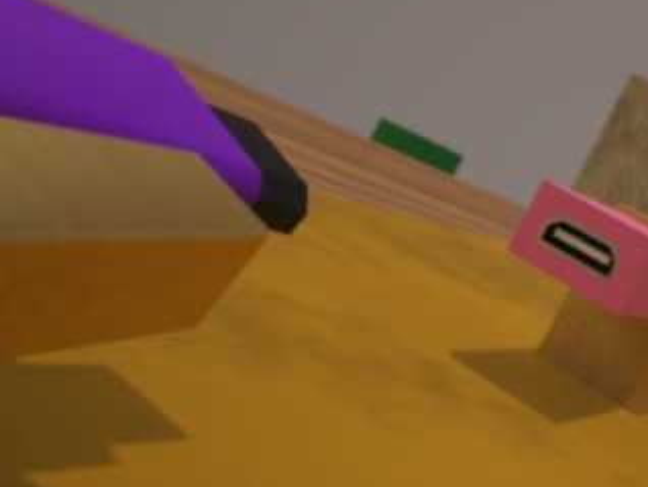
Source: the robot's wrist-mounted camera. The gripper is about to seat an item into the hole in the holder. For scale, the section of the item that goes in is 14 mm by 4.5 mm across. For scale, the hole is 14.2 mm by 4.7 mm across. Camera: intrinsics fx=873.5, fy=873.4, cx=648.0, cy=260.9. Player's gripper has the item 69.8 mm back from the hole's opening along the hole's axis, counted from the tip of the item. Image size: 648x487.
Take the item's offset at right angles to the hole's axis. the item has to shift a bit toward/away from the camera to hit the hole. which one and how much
toward, 5.5 mm

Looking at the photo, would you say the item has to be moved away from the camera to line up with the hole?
No

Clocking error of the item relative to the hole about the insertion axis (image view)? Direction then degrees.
CW 15 deg

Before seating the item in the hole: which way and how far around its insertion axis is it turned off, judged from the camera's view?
clockwise 15°

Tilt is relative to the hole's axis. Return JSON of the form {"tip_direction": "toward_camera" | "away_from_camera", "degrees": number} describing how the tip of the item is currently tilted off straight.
{"tip_direction": "toward_camera", "degrees": 4}

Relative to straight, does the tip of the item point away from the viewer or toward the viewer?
toward

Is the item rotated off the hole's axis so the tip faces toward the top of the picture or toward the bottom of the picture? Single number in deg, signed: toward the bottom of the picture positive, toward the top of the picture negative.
3

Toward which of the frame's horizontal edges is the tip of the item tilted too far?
Toward the bottom edge
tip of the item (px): [268, 171]
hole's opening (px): [580, 245]
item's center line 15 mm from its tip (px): [131, 124]
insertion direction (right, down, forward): [0.28, 0.08, 0.96]
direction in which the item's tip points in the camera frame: [0.33, 0.16, 0.93]
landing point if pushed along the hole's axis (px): [549, 244]
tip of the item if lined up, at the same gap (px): [317, 172]
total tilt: 5 deg
